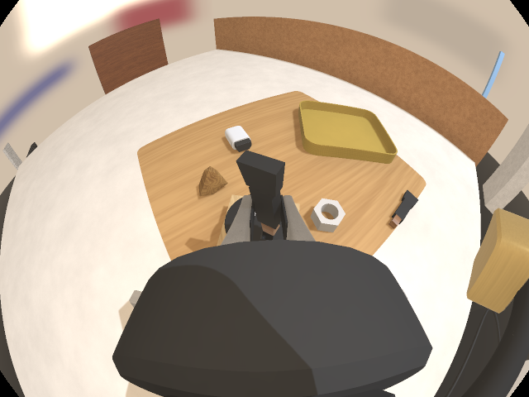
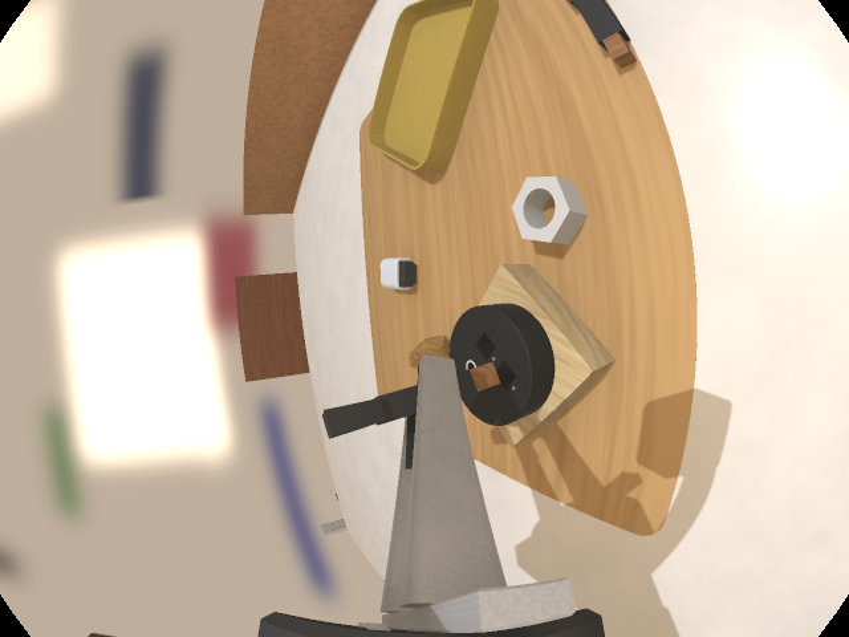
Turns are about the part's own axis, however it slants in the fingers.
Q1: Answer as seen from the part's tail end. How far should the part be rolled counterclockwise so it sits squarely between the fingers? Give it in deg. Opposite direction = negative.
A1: 31
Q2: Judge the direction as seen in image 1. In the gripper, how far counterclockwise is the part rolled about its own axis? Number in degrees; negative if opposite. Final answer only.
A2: -31
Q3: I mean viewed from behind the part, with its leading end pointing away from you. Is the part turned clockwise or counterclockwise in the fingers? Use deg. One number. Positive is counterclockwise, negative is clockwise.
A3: -31
